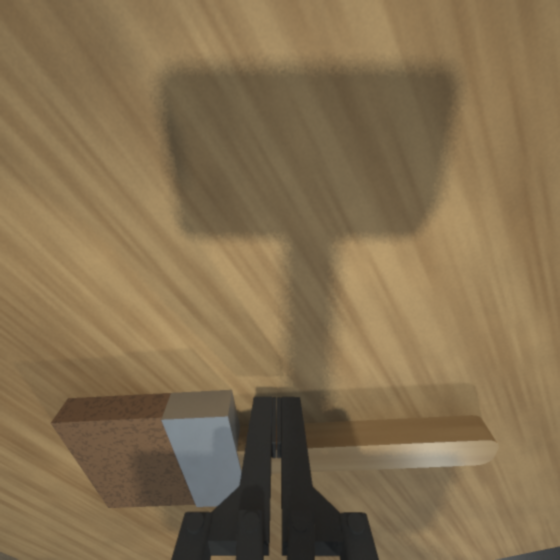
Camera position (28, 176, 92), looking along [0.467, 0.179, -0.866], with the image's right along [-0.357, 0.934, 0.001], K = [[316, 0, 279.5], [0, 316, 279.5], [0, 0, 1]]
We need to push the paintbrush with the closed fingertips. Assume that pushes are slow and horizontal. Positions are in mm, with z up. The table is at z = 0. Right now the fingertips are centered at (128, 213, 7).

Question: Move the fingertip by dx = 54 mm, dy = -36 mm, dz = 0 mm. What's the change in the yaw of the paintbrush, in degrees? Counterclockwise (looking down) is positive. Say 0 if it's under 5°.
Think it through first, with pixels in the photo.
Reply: The push goes from (276, 404) to (163, 459).
In the photo, it goes mostly left.
The center of mass is at (230, 451).
The push's line passes above the center of mass.
Pushing left, above the center of mass, turns it counterclockwise.
Answer: 21

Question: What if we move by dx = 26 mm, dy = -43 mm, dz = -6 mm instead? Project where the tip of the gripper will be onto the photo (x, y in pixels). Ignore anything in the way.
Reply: (162, 406)
